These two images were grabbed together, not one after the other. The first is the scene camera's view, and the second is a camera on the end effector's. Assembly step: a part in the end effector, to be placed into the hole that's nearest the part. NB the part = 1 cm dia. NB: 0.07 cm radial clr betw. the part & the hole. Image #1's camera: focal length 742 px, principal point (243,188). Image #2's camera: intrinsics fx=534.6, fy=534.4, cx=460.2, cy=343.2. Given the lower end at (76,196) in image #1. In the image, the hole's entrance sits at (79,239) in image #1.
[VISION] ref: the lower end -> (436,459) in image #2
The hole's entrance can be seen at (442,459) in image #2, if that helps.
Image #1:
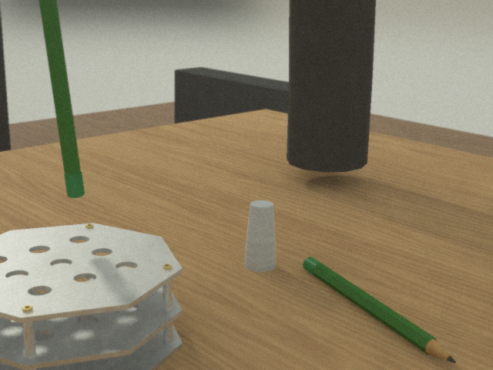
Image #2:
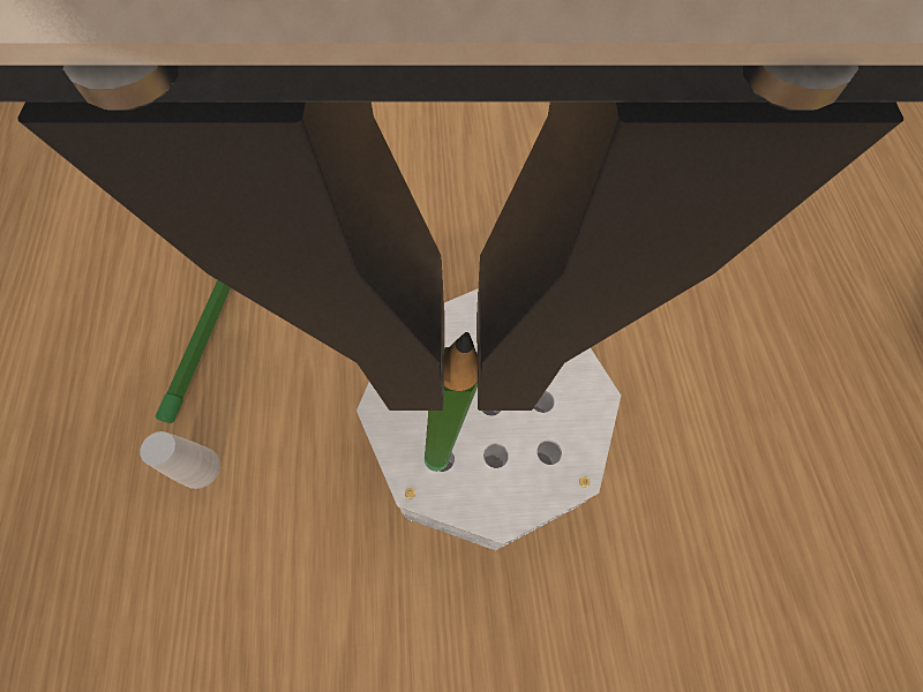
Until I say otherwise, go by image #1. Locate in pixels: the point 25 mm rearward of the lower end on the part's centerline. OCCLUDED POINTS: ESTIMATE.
(70,153)

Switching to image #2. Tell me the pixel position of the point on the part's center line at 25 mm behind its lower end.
(438,450)

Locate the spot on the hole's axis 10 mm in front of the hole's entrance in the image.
(441,454)

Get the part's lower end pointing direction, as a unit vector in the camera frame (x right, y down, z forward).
[-0.08, 0.34, 0.94]

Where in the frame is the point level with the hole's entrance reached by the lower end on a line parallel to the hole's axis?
(437,471)

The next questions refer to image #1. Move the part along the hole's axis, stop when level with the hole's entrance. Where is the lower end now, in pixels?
(78,236)

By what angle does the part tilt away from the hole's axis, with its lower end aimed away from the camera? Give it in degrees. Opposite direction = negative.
-3

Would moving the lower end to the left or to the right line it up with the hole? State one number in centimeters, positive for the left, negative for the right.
-0.06

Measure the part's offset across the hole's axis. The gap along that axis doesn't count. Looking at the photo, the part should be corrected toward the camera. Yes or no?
Yes

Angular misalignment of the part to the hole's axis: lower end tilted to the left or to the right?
right

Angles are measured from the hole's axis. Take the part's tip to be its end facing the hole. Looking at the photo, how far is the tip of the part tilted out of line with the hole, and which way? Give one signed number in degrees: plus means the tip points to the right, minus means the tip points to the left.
5°

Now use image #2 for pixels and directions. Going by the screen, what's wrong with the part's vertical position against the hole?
It's low
